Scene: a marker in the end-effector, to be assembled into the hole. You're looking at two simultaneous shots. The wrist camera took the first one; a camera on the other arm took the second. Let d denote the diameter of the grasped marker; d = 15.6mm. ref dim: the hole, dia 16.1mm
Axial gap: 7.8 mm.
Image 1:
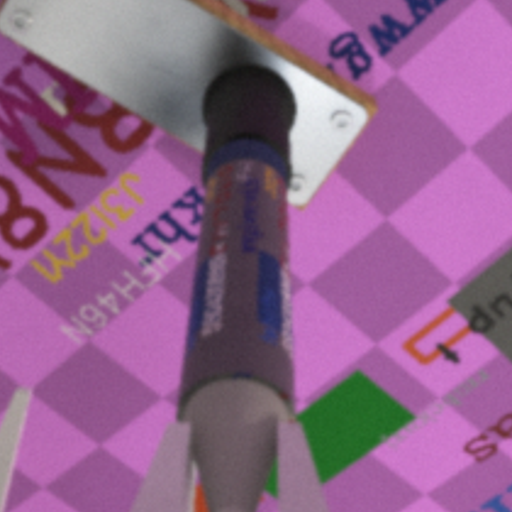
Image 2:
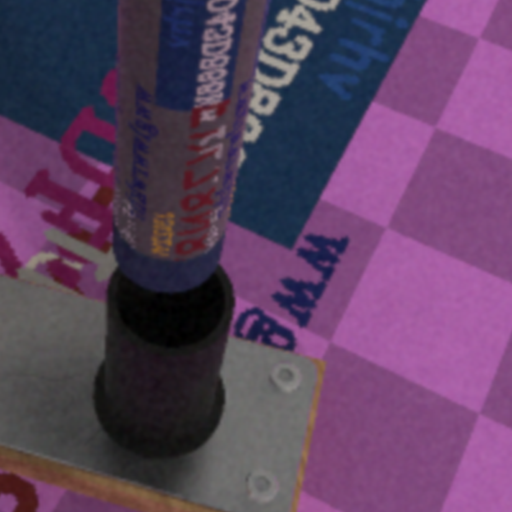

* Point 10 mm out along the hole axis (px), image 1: [245, 197]
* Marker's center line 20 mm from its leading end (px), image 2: [175, 167]
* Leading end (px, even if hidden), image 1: [246, 173]
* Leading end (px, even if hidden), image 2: [166, 247]
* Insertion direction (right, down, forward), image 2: [0.01, 0.56, 0.83]
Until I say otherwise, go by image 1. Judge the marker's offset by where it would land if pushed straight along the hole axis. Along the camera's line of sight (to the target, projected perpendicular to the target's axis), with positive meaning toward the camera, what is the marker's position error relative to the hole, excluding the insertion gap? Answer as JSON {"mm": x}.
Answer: {"mm": 4}
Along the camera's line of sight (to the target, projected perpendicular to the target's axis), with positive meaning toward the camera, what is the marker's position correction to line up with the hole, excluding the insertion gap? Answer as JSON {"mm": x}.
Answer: {"mm": -4}
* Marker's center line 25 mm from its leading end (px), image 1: [244, 237]
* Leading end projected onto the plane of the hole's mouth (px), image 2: [163, 274]
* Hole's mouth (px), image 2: [170, 297]
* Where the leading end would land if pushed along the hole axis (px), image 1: [247, 157]
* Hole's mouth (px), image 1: [246, 174]
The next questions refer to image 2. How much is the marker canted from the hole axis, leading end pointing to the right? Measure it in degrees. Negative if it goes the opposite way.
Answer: 0
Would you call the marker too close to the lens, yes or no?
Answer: No
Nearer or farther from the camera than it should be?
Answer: farther
